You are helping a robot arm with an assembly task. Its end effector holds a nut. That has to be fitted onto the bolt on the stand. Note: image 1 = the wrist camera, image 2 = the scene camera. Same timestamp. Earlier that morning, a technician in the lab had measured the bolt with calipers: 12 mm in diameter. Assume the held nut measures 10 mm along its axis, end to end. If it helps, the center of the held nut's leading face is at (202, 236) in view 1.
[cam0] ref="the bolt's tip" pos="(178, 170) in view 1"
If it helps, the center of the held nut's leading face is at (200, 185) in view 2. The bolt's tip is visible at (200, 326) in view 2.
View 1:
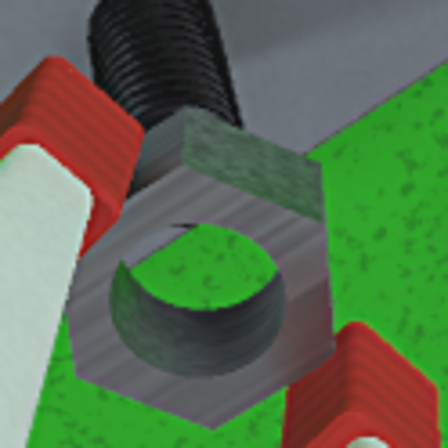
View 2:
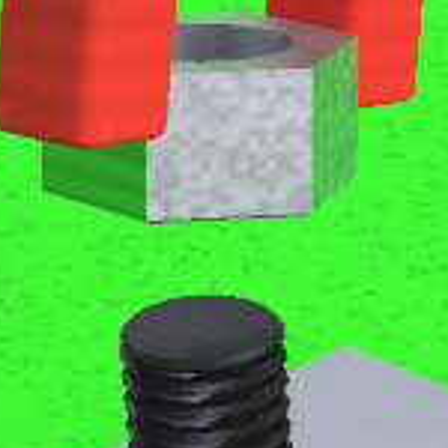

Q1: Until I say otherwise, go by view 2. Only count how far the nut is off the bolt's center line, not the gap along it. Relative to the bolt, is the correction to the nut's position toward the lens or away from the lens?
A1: Away from the lens
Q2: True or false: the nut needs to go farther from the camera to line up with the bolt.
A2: True
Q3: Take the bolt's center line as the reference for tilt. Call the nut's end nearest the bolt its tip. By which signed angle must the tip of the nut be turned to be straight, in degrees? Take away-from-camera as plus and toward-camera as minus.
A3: +8°
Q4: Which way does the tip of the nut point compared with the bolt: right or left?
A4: Left
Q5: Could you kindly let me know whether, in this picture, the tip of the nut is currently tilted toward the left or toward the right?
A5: The tip is tilted toward the left.
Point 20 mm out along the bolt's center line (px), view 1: (204, 308)
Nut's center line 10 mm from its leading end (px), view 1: (198, 300)
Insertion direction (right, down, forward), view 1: [-0.18, -0.53, 0.83]
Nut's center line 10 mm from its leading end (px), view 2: (199, 45)
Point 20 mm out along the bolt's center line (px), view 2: (181, 63)
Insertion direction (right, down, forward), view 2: [0.11, 0.94, 0.32]
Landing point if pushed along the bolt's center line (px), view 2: (210, 330)
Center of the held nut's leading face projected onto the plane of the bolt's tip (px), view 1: (187, 162)
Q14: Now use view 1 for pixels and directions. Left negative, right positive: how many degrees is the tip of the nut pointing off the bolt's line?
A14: 7°
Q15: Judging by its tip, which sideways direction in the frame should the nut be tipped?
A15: Left
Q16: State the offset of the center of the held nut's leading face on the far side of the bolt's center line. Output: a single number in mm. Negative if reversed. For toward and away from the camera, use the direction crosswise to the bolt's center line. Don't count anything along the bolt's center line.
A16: 0
